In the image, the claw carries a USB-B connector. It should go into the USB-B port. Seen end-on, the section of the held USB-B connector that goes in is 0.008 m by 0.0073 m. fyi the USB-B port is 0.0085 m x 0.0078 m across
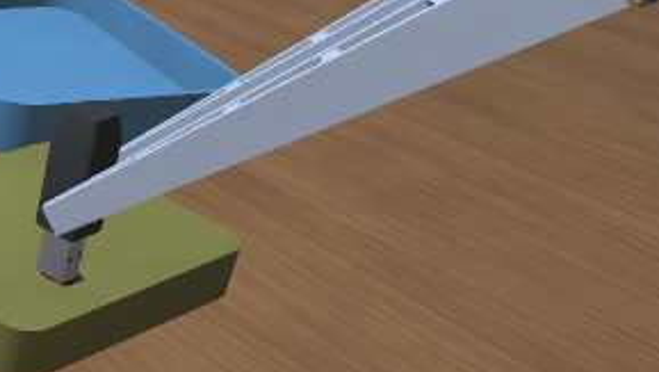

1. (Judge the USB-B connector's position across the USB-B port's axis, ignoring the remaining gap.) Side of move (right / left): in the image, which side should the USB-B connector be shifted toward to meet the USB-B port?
Right
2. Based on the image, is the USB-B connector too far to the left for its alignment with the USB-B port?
Yes
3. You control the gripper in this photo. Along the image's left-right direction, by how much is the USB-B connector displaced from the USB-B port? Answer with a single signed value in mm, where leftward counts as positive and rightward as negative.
+1.5 mm
